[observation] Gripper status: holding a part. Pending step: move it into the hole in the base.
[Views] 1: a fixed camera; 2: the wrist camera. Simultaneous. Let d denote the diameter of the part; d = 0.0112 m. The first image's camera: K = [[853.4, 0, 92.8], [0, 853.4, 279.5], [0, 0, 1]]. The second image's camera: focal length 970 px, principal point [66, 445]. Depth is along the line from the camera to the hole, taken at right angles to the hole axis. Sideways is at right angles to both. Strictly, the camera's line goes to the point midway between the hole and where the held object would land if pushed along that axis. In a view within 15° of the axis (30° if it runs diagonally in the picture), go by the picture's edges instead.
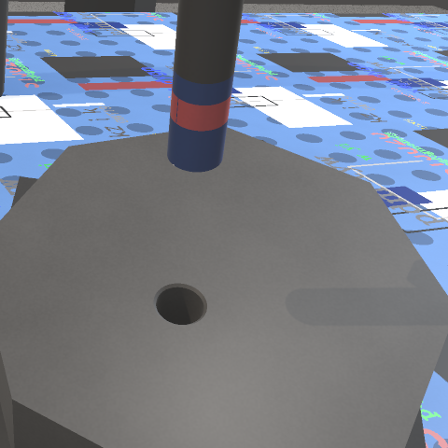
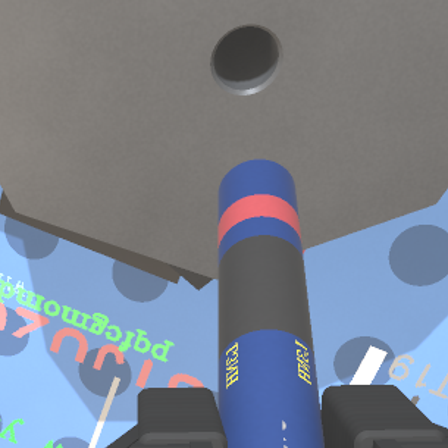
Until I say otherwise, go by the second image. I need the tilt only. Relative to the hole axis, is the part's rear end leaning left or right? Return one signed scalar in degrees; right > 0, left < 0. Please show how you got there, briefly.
Tip at [256, 194]
50 mm back along its center line: [269, 429]
If it were straight, that would be at [311, 434]
The difference has a component of 39.1 px left
At about 9.37 px/mm, that's 39.1 / 9.37 = 4.2 mm
Its rear end leans asin(4.2 / 50) = 5° that way, so its tip points right
=> -5
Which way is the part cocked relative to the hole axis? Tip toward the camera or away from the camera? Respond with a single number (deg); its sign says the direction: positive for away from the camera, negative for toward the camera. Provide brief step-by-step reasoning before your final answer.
If it were straight, the part would be seen about 32° from end-on
It's seen about 30° from end-on
Its rear end leans 32 - 30 = 2° toward the camera, so its tip points away from the camera
=> 2
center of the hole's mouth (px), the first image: [180, 303]
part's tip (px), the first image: [194, 155]
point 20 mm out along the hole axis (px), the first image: [191, 247]
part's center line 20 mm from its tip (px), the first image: [204, 66]
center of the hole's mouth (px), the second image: [246, 60]
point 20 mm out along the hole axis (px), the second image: [260, 113]
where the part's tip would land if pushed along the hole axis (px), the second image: [226, 63]
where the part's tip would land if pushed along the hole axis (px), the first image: [169, 295]
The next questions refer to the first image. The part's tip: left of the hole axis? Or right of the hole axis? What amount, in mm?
left, 2.9 mm
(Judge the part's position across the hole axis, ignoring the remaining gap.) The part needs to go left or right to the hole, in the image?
Right
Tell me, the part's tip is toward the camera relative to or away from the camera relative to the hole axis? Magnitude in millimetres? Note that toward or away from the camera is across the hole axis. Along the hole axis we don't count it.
away, 2.0 mm
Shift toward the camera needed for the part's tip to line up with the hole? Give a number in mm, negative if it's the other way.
2.0
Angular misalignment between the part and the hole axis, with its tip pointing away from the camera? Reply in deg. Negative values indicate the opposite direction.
-4
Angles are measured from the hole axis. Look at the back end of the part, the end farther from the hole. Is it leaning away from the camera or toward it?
Away
